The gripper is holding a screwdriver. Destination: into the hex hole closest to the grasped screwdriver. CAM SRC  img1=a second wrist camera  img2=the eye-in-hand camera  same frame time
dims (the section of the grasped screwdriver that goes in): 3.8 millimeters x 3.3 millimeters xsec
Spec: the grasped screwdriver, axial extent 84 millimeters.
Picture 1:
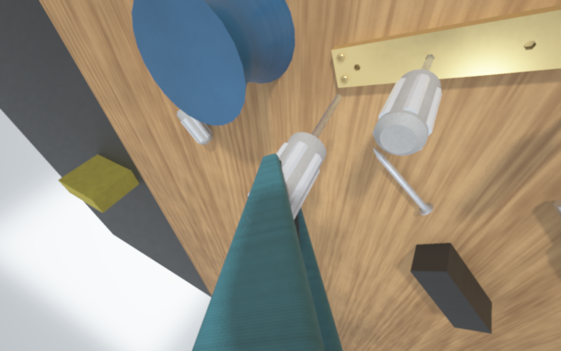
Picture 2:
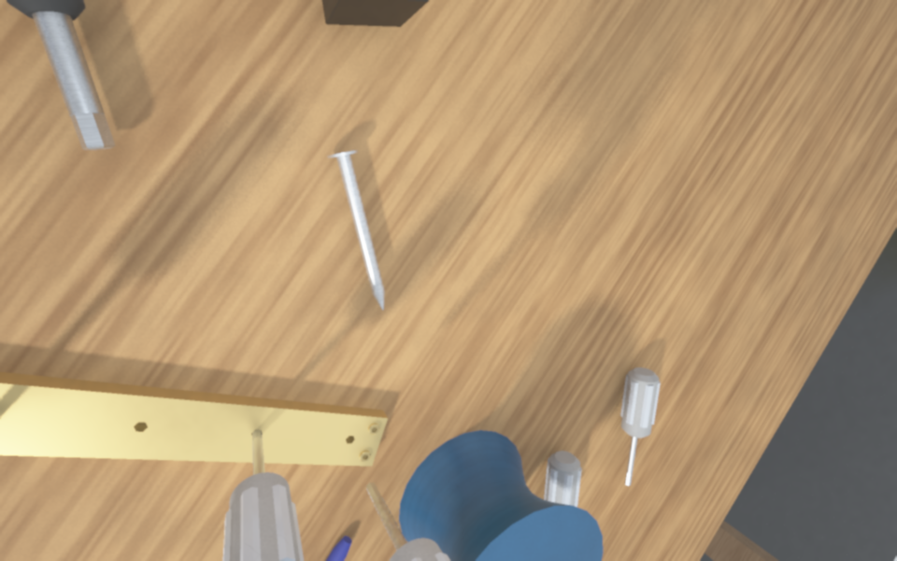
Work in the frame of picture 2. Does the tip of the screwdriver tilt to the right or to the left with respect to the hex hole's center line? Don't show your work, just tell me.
Left

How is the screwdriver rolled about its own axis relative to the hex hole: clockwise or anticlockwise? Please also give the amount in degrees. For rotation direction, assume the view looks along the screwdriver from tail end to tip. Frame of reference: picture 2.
Unclear from this view: probably between 15° clockwise and 18° anticlockwise. I'd look again from closer, or from another side.

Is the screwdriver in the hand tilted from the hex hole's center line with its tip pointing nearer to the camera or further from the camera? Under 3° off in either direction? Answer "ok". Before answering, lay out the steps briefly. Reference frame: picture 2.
Tip at (370,486)
30 mm back along its center line: (397,538)
If it were straight, that would be at (395,547)
The difference has a component of 5.8 px nearer to the camera
At about 2.33 px/mm, that's 5.8 / 2.33 = 2.5 mm
Its tail end leans asin(2.5 / 30) = 5° that way, so its tip points further from the camera
Answer: Further

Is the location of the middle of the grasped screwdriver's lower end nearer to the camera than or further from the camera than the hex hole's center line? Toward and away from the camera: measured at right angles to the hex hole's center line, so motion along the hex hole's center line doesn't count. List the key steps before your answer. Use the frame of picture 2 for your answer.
Picture 2: tip at (370,486), hex hole at (350,439)
Picture 1: tip at (338,96), hex hole at (357,67)
Let g be the gap along the axis, d the offset away from picture 2's camera, and s the offset to the right in picture 2
s ≈ 0.6 mm
In picture 2 it looks 18.9 mm out along the axis: 0.58 g + 0.81 d = 18.9
In picture 1 it looks 2.2 mm across the axis (right is positive): -0.99 d - 0.14 s = 2.2
Solving: g = 35.8 mm, d = -2.3 mm
Answer: Nearer
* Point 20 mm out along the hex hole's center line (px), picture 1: (346,80)
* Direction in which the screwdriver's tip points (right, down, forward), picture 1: [0.45, -0.70, 0.55]
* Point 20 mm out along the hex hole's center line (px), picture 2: (360,466)
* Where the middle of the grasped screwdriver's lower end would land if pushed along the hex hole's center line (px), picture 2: (349,435)
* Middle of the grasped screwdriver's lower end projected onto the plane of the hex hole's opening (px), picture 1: (358,70)
